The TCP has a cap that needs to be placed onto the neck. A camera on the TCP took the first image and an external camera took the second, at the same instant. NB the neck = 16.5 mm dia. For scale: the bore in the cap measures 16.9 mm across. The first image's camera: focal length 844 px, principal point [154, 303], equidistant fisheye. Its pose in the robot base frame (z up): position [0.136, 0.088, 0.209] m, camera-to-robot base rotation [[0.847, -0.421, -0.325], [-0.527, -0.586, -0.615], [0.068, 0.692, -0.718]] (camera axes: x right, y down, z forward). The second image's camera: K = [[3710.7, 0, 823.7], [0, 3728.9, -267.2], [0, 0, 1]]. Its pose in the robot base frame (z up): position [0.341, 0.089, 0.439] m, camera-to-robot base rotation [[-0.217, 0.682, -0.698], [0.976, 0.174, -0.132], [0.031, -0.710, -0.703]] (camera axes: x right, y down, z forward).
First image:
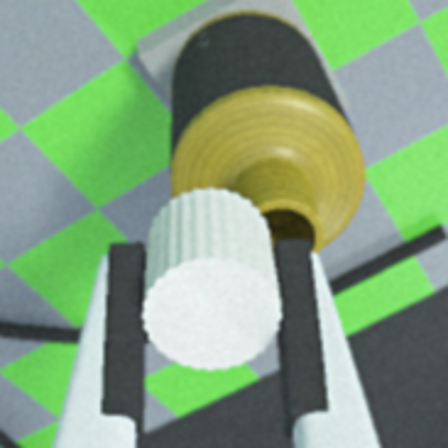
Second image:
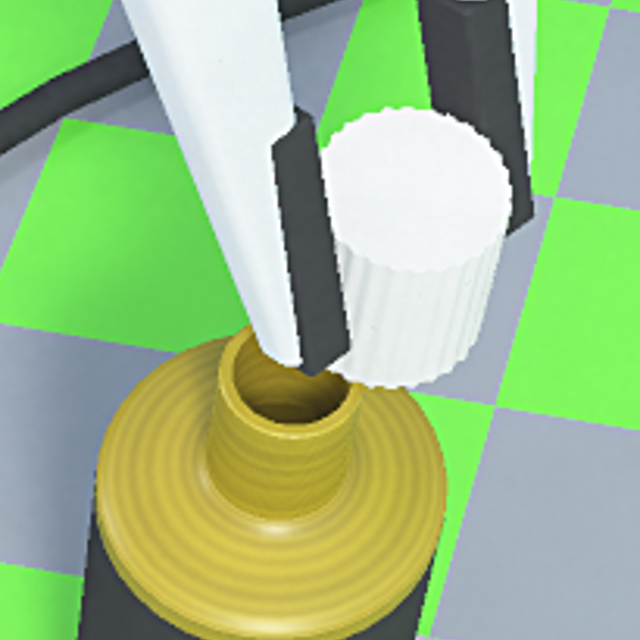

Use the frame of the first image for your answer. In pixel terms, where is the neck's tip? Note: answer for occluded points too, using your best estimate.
[280, 239]

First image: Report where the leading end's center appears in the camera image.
[208, 242]

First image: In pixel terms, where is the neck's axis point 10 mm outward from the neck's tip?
[285, 269]

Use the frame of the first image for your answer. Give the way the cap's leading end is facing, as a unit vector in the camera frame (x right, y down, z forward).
[0.03, -0.57, 0.82]

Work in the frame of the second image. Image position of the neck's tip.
[292, 373]

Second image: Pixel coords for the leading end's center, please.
[386, 306]

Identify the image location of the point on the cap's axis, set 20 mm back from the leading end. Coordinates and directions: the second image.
[409, 204]

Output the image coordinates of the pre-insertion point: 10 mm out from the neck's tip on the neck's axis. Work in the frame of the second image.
[301, 323]

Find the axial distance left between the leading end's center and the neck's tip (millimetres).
2 mm

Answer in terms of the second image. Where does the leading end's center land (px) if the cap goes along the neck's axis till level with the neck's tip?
[384, 315]

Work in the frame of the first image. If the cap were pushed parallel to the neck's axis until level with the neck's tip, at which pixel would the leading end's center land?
[208, 236]

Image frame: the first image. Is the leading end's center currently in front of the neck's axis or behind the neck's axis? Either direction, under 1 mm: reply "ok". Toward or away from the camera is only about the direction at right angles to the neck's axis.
in front

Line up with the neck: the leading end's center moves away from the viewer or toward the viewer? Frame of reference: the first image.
away

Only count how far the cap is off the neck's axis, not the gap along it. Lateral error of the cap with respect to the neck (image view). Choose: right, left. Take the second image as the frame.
Right

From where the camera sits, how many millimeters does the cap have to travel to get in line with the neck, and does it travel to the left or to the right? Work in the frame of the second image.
9 mm, to the left
